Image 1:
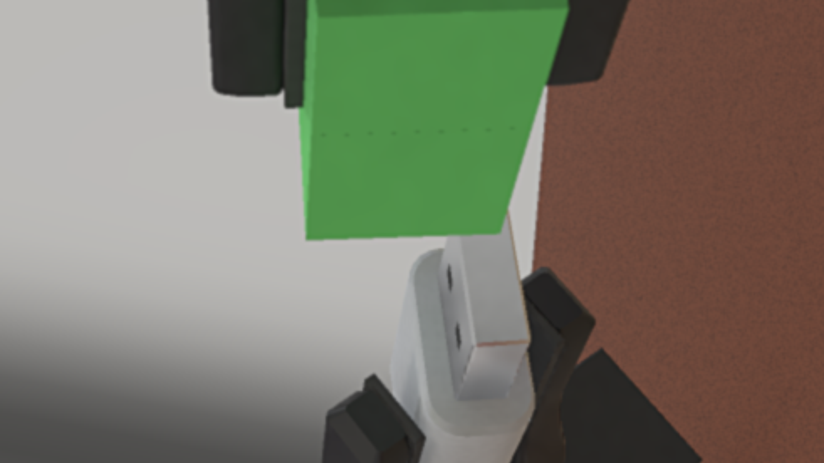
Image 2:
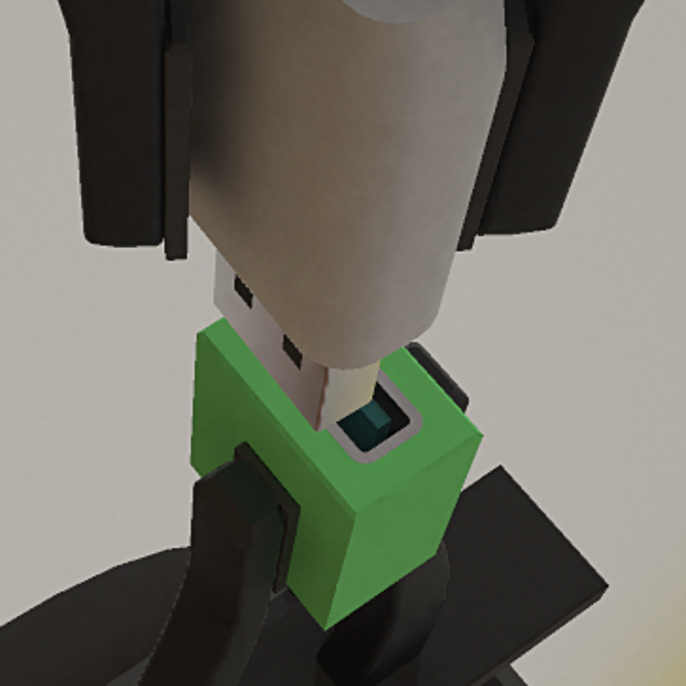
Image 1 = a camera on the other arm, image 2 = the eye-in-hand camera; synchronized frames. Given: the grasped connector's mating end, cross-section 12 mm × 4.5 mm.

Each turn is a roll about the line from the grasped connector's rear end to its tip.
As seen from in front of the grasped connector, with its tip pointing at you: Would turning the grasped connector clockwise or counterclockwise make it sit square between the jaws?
Counterclockwise
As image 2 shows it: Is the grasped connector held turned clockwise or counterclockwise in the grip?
Counterclockwise
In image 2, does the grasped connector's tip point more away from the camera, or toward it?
Away
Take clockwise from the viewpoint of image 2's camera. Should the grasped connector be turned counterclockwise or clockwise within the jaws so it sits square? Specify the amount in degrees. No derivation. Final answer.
31 deg clockwise
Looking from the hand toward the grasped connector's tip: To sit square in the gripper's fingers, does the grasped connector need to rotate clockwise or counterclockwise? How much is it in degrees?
31 deg clockwise
